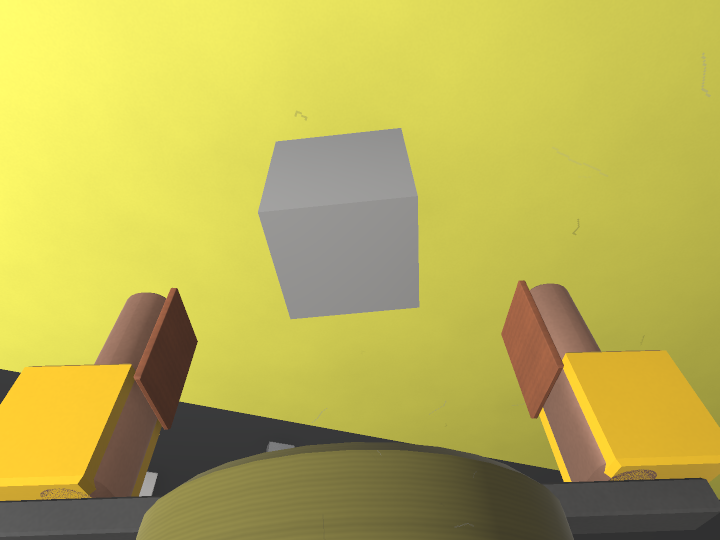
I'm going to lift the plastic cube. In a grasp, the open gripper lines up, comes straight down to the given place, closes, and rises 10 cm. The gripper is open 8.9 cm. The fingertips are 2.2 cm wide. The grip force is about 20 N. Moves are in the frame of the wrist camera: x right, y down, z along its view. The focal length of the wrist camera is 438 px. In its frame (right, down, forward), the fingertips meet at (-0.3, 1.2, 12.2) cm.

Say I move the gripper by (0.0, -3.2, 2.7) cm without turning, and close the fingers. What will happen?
It's held firmly, and lifts cleanly.

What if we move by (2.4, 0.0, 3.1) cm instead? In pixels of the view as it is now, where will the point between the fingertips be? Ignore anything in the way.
(422, 303)

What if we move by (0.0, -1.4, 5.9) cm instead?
(353, 263)

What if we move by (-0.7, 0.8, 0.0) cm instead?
(326, 340)

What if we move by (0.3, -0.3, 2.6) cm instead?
(359, 294)

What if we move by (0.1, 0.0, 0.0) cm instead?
(354, 311)

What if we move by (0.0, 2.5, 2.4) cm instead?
(351, 379)

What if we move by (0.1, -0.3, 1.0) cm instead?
(353, 299)
